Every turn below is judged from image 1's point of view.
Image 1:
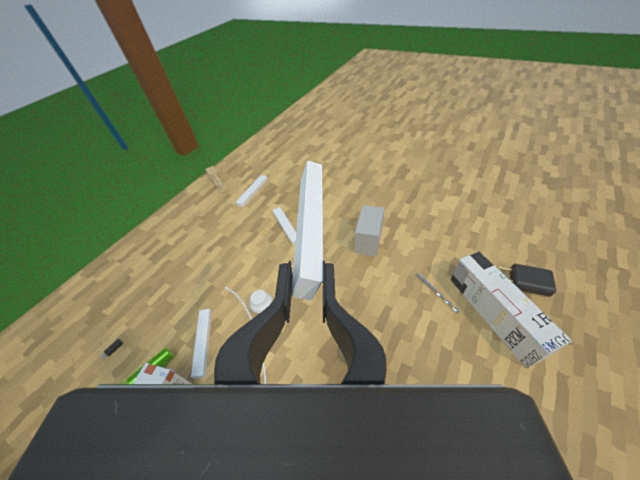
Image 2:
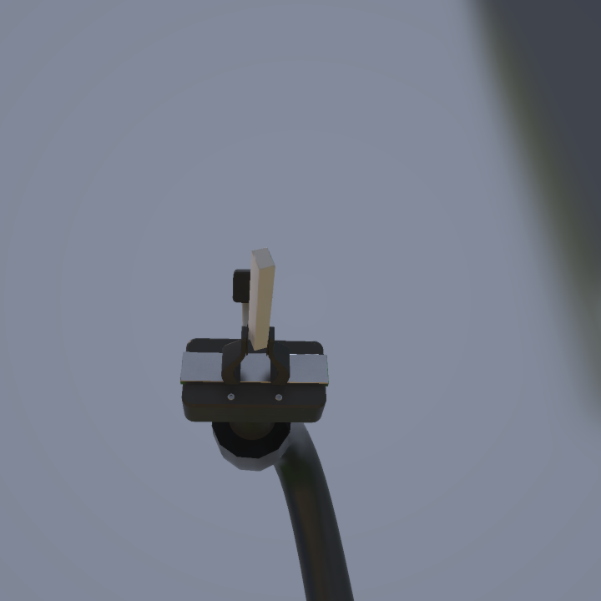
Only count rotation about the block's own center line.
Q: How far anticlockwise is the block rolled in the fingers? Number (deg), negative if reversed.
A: -19
